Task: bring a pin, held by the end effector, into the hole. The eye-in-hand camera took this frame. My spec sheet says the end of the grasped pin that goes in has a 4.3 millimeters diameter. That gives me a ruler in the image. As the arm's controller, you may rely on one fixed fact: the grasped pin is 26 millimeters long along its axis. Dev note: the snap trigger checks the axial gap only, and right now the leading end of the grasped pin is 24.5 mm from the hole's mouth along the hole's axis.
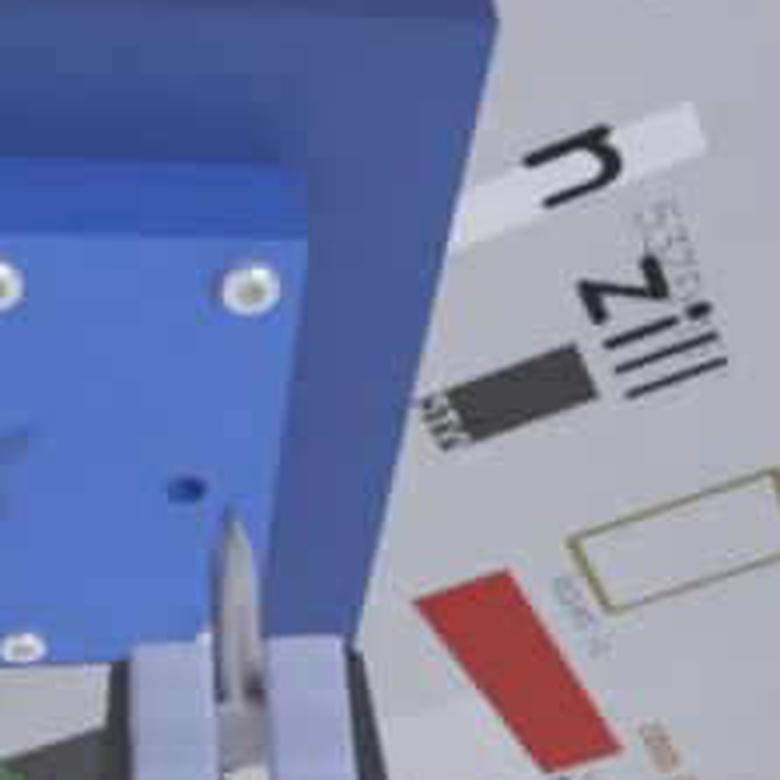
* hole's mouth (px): (185, 490)
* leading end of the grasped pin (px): (227, 505)
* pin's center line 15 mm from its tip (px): (235, 635)
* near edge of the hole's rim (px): (183, 477)
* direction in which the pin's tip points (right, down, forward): [-0.11, -0.86, 0.50]
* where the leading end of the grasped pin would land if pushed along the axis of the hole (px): (206, 312)
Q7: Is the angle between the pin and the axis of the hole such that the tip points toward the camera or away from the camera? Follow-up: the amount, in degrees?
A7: 2.0° away
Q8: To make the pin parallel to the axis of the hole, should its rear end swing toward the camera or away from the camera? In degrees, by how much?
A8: 2.0° away
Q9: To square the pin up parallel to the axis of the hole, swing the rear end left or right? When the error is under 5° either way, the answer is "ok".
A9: ok
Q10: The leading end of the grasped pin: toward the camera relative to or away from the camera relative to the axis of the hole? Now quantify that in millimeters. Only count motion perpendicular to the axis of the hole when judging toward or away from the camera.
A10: 28.5 mm toward
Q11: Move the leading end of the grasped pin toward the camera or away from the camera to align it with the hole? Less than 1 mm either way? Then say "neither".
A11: away
